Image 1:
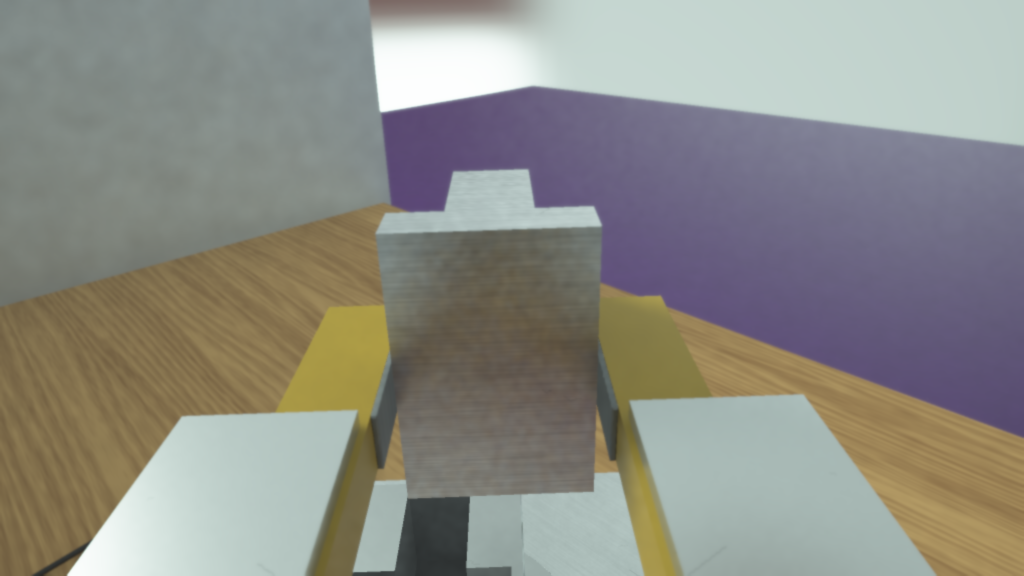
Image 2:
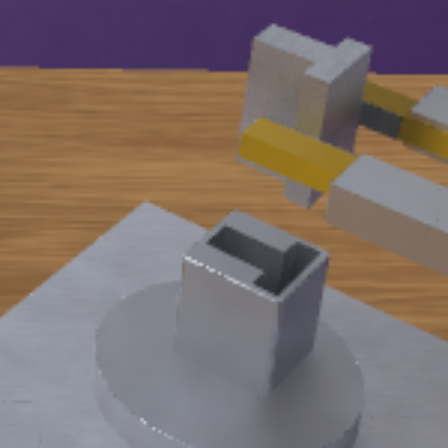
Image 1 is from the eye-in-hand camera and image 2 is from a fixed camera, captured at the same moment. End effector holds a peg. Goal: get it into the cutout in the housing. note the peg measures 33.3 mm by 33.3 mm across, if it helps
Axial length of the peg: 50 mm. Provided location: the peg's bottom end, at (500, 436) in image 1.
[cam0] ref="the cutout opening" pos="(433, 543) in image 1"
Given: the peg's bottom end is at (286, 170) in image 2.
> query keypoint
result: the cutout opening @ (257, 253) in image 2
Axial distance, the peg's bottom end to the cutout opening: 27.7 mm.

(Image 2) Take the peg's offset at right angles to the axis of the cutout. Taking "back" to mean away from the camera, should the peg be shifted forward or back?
forward
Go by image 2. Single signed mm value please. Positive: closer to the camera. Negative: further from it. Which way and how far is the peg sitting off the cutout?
-14.7
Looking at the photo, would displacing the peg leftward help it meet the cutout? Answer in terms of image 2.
Yes
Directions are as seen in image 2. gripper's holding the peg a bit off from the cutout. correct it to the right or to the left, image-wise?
to the left
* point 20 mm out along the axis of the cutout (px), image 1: (425, 471)
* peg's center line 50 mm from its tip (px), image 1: (490, 198)
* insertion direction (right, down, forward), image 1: [0.03, 0.91, 0.42]
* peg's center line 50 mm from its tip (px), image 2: (306, 48)
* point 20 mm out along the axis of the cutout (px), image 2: (264, 207)
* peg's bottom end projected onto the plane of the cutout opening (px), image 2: (276, 234)
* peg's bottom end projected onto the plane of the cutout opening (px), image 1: (505, 539)
